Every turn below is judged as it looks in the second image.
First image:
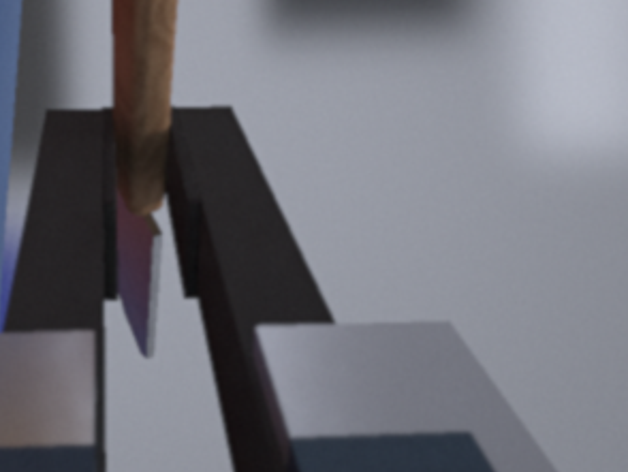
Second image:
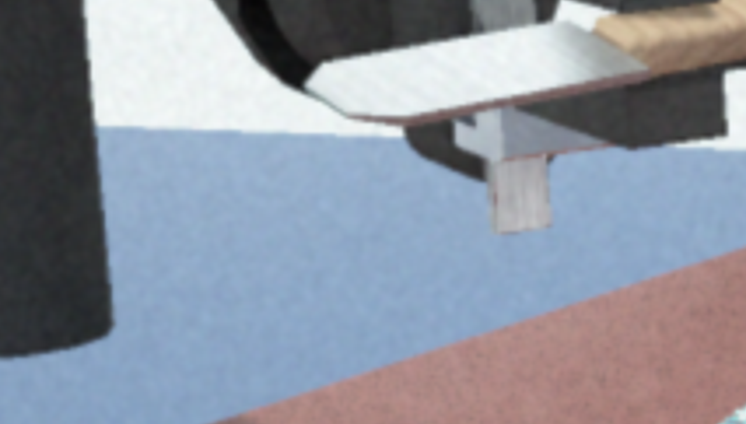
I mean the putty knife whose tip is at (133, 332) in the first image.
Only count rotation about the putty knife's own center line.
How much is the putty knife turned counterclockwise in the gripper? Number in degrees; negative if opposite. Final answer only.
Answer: -19
